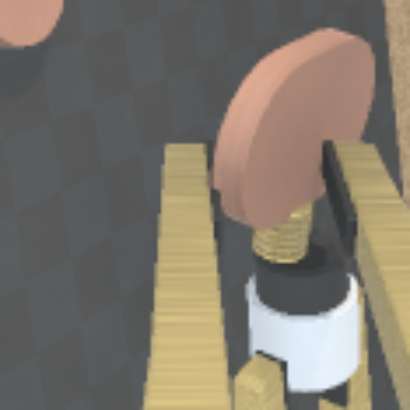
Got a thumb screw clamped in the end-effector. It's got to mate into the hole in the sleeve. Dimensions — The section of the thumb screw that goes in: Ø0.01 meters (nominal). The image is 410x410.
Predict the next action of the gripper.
Swing the thumb screw's back end 10.2 degrees to the left, pivoting on its tip. Shift the thumb screw 3.9 mm to the right and 5.0 mm further from the camera. Then guide it straight in.
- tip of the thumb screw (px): (278, 248)
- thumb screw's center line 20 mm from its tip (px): (294, 149)
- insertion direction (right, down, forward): [0.09, 0.92, 0.39]
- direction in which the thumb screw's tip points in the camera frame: [-0.09, 0.92, 0.38]
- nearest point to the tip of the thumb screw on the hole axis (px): (299, 233)
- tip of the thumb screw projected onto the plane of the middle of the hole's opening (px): (279, 266)
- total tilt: 10.4 degrees
